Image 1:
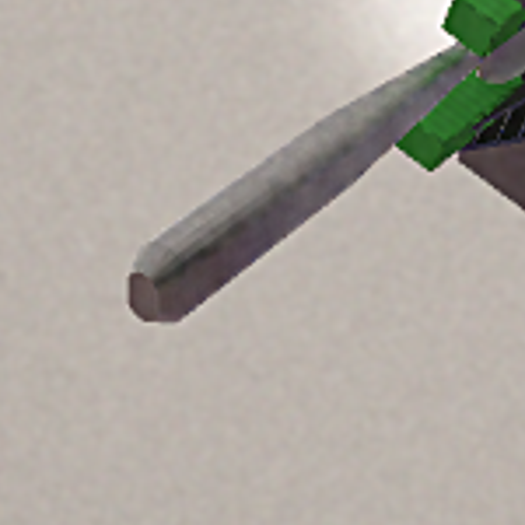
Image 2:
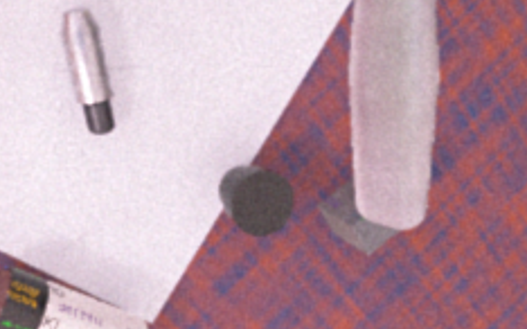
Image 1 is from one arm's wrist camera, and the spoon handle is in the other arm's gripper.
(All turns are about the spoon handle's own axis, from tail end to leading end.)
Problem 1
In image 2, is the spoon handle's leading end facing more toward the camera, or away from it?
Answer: away

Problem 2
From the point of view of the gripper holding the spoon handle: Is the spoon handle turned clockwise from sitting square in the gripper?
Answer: yes
